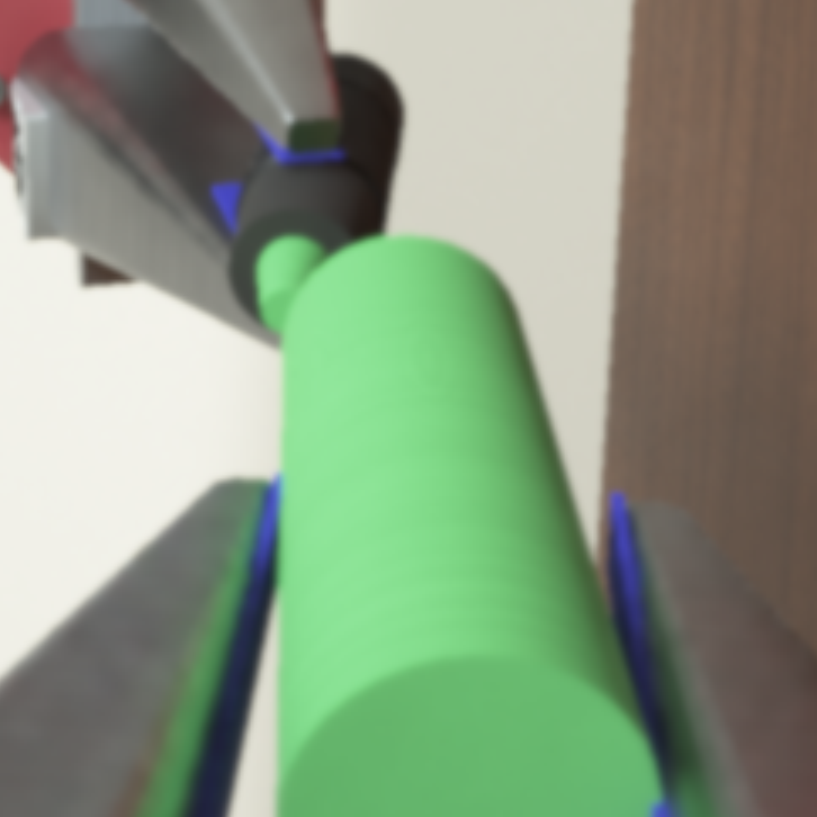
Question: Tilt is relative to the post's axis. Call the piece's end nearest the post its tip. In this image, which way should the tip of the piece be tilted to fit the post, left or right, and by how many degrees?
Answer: Right, 6 degrees

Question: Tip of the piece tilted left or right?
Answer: Left

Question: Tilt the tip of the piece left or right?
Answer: Right

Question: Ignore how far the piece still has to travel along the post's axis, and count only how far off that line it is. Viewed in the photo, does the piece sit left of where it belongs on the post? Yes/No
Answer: No
